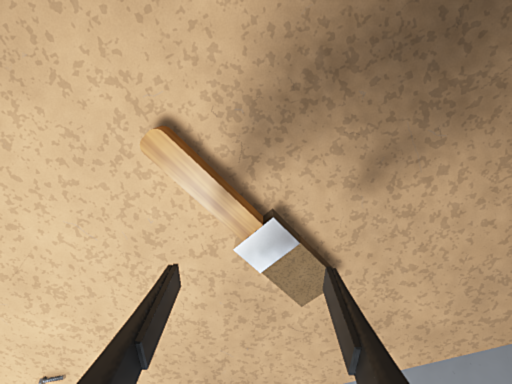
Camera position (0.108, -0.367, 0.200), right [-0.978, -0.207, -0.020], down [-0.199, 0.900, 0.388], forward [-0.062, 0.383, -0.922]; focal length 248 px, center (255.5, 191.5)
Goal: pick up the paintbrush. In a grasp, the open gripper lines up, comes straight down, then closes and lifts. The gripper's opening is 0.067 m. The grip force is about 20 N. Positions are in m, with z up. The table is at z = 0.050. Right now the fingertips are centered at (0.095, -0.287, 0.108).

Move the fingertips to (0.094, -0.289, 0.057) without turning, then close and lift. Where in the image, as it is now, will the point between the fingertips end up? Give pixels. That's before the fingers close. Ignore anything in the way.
(255, 219)

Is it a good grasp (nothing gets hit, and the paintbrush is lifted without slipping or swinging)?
Yes

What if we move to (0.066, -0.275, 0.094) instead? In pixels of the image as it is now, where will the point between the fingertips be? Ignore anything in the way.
(301, 283)

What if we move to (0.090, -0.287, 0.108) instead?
(262, 277)

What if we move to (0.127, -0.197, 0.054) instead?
(192, 308)

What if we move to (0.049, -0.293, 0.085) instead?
(336, 254)

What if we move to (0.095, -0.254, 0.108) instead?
(238, 325)

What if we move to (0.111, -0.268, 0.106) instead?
(212, 297)

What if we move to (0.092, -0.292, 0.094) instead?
(259, 251)

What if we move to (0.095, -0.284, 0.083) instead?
(252, 248)
